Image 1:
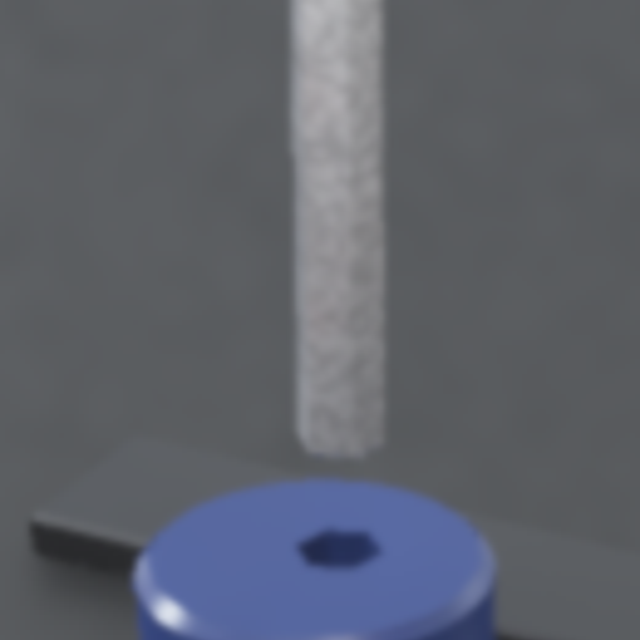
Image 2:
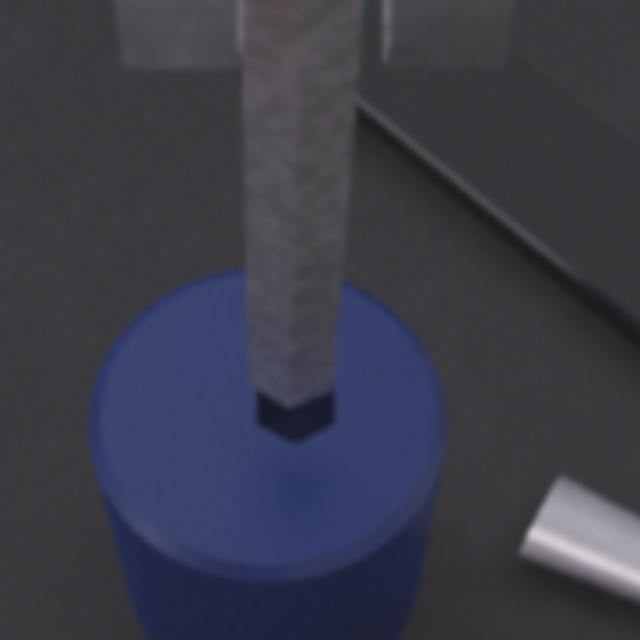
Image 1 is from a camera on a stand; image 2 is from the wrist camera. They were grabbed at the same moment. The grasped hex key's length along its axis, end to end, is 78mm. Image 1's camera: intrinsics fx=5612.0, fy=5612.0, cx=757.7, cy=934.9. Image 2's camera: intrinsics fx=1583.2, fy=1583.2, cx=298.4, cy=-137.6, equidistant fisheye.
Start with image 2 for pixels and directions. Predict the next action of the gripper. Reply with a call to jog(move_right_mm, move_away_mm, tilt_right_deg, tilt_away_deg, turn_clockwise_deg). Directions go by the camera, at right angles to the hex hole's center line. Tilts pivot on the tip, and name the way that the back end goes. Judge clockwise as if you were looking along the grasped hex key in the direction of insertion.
jog(0.3, 2.8, -1, 2, -4)
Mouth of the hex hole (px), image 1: (339, 549)
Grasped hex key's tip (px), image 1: (341, 441)
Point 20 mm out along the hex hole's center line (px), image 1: (331, 348)
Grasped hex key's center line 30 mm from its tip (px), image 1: (337, 130)
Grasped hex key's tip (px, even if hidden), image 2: (292, 367)
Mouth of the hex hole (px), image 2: (295, 404)
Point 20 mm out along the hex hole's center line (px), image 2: (295, 290)
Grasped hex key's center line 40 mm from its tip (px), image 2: (301, 75)
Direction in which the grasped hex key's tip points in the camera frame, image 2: [-0.02, 0.70, 0.71]
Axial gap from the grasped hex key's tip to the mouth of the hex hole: 12.2 mm
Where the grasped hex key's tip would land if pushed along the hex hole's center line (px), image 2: (292, 432)
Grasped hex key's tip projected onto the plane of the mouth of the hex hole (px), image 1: (346, 563)

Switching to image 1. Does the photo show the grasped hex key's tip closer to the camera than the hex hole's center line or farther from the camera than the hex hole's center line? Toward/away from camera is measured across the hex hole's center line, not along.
Closer

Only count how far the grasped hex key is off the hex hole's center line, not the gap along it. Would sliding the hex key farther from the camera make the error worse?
No

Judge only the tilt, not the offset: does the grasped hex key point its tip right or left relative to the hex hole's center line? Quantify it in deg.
Left, 1°
